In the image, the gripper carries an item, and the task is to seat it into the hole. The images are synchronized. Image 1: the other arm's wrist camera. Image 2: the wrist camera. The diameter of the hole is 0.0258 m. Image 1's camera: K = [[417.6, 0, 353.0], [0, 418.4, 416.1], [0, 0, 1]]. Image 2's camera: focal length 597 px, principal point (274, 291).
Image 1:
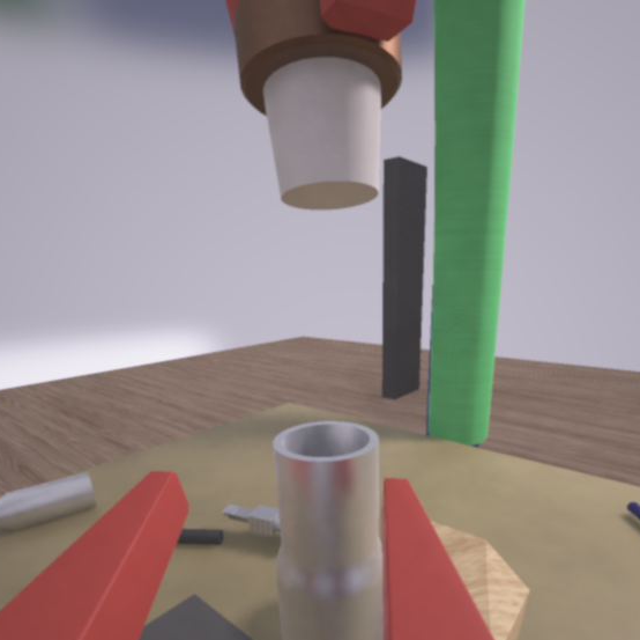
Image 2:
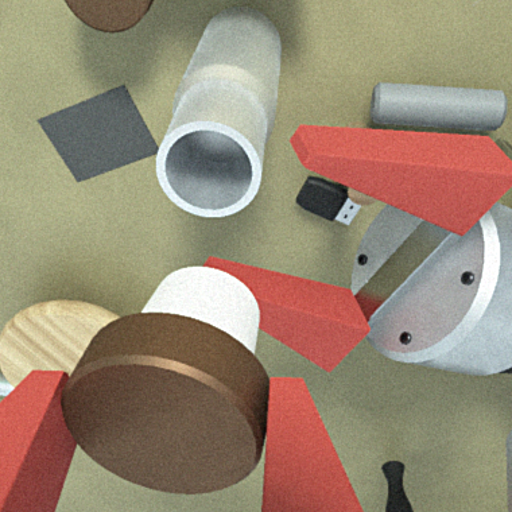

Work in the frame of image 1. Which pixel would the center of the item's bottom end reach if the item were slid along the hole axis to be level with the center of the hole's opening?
(337, 447)
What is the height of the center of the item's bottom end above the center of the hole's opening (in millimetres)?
62.5
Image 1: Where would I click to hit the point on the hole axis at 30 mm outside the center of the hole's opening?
(322, 336)
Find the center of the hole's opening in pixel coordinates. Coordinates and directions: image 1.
(326, 439)
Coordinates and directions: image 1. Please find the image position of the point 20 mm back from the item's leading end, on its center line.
(322, 97)
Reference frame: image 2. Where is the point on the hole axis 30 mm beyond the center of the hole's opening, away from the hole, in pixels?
(193, 226)
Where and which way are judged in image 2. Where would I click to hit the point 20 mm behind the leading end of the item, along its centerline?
(181, 378)
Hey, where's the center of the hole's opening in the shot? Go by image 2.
(208, 171)
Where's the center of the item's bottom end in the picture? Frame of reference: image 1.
(329, 197)
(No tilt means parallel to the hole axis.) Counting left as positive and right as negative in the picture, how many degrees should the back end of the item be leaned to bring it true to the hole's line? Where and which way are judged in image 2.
-7°
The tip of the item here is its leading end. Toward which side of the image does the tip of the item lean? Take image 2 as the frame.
Right
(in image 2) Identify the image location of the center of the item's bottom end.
(207, 310)
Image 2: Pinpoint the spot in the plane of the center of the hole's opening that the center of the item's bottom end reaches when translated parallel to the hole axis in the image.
(234, 172)
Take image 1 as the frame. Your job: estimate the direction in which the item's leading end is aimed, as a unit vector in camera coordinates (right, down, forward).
[0.07, 0.97, 0.22]
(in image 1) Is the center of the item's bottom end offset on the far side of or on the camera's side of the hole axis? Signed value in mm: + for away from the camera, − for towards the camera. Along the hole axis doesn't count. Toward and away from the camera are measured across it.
-6.8
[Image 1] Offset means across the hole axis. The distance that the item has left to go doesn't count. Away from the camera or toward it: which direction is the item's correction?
Away from the camera.
